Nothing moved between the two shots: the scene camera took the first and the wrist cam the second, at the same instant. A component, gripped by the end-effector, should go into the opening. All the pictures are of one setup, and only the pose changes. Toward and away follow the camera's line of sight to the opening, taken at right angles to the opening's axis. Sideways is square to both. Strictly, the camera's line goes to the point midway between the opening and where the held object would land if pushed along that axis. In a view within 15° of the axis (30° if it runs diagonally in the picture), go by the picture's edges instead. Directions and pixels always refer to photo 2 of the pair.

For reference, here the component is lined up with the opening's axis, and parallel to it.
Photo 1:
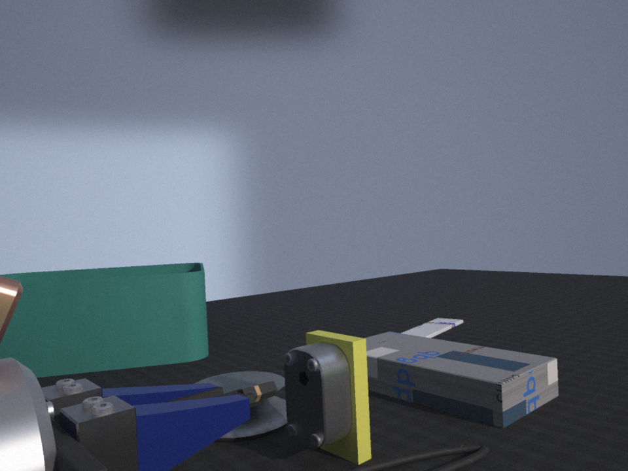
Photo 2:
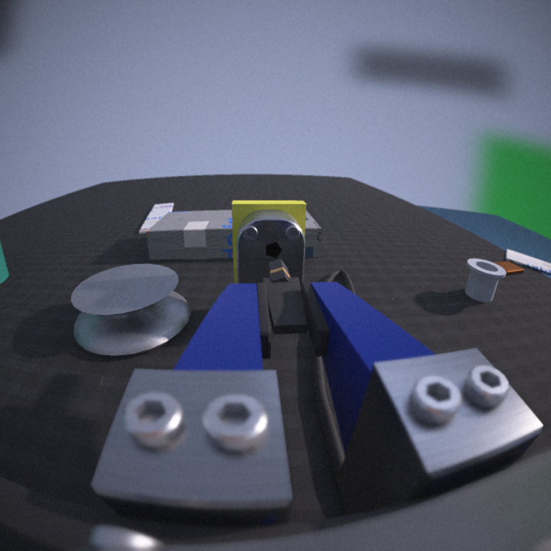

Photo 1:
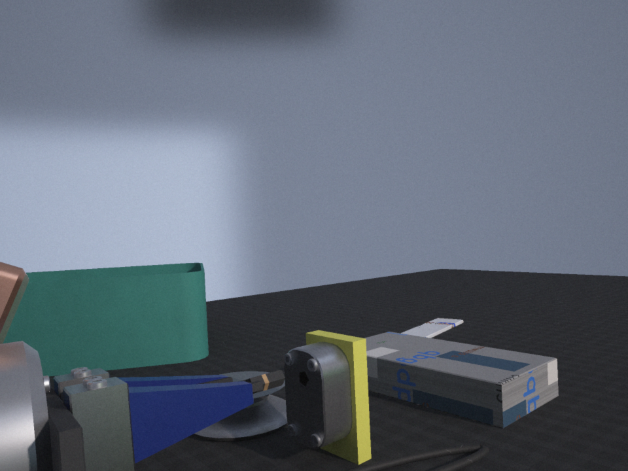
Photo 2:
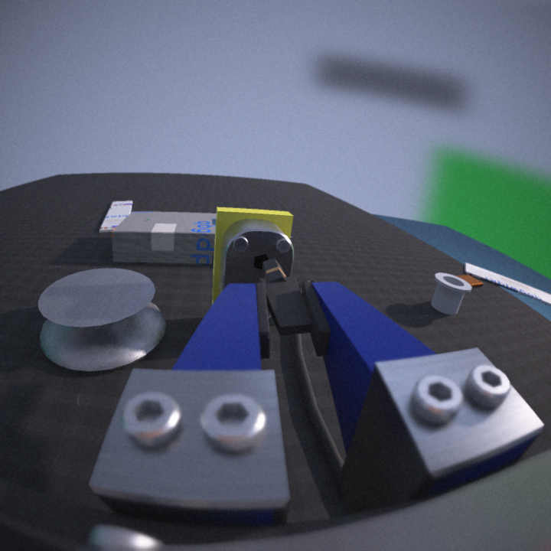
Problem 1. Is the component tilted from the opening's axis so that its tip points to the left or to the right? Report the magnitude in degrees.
Right, 3°
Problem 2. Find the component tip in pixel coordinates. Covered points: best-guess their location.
(270, 265)
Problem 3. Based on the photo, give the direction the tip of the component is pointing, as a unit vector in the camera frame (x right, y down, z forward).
[-0.18, -0.42, 0.89]

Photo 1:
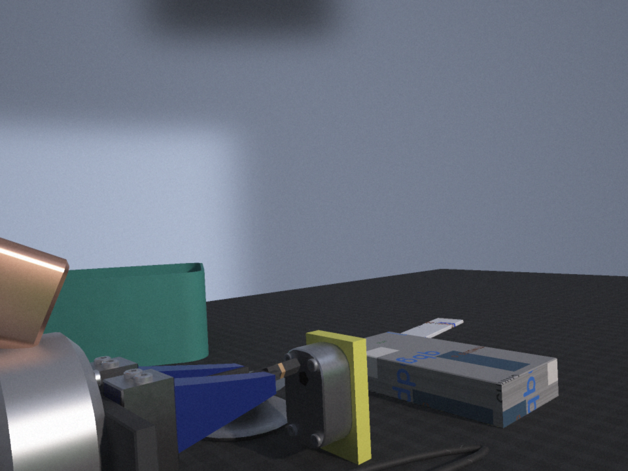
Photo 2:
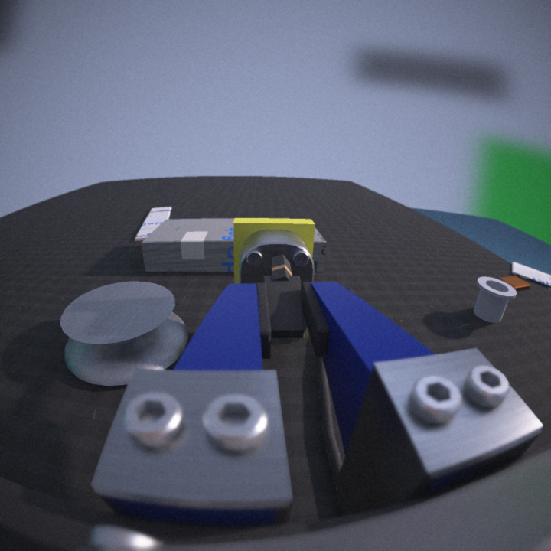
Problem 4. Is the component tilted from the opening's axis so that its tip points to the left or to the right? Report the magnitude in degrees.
Right, 4°
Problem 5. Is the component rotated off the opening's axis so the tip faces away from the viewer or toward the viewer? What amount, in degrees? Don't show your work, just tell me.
Toward, 4°
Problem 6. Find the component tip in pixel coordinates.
(279, 261)
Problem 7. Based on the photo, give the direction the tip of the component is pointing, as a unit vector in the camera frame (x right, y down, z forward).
[-0.04, -0.48, 0.87]

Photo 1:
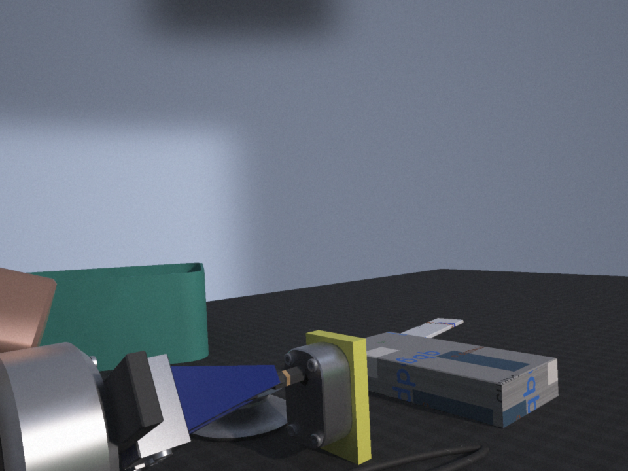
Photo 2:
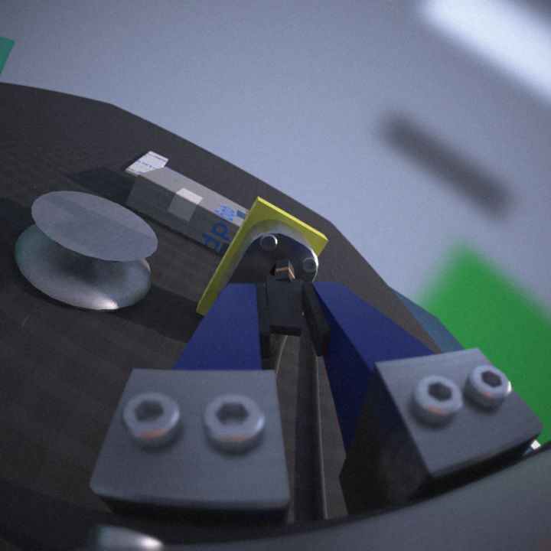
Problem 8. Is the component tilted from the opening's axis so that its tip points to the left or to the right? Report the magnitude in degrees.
Right, 6°
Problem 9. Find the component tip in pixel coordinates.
(283, 265)
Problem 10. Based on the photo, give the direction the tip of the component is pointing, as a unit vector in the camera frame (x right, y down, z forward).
[0.01, -0.43, 0.90]

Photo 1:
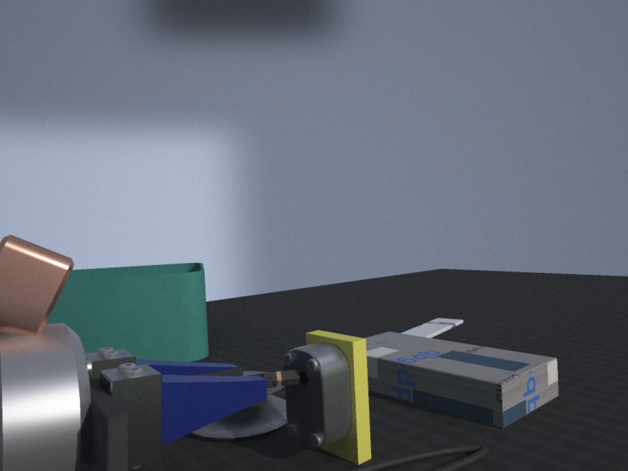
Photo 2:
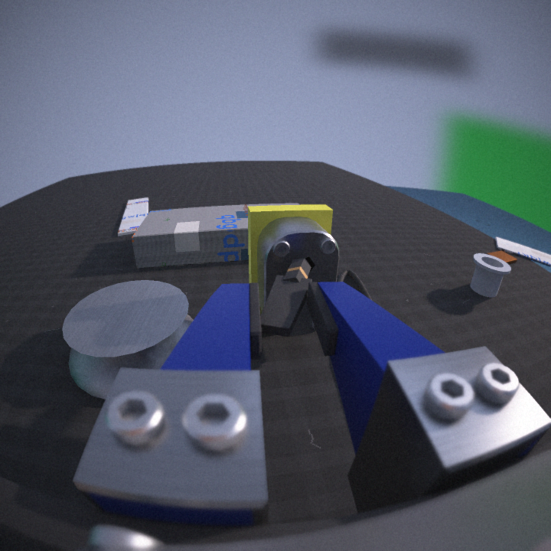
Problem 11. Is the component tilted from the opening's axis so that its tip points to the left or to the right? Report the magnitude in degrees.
Right, 21°
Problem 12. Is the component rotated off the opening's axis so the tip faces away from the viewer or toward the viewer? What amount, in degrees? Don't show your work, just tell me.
Away, 15°
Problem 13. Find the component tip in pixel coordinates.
(301, 264)
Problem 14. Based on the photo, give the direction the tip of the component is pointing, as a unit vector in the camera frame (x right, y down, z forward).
[0.24, -0.43, 0.87]

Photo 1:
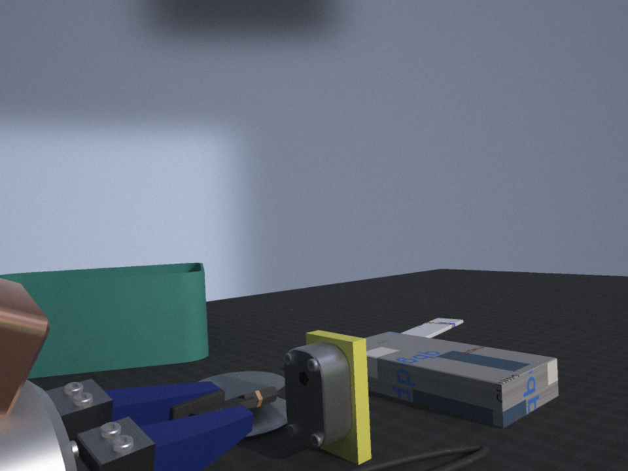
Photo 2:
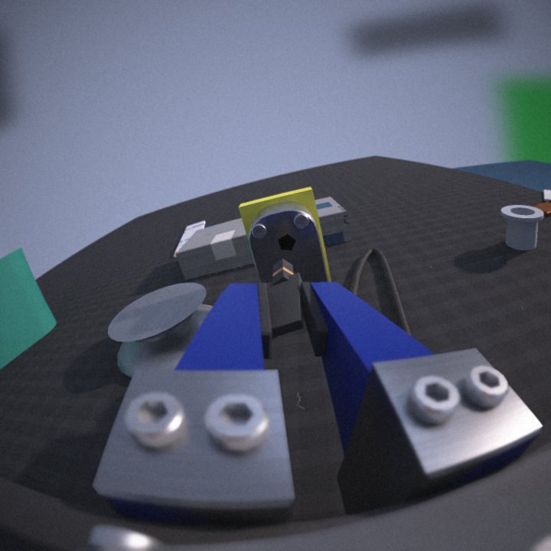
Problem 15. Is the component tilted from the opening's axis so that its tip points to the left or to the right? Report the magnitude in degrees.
0°
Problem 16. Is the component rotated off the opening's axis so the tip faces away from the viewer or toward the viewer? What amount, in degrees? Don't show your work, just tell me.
0°
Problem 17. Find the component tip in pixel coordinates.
(282, 266)
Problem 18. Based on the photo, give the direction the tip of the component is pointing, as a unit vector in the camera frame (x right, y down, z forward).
[-0.01, -0.40, 0.92]
